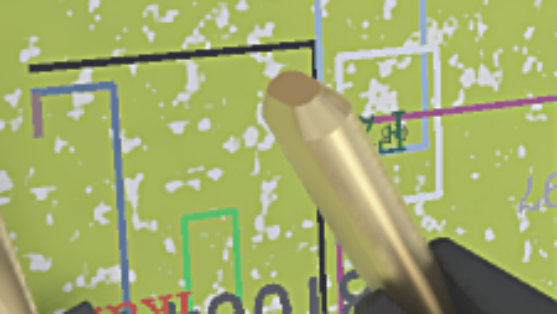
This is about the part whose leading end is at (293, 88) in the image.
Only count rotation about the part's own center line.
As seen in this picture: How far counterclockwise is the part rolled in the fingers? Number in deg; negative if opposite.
5
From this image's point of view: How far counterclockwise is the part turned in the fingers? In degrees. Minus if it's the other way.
5
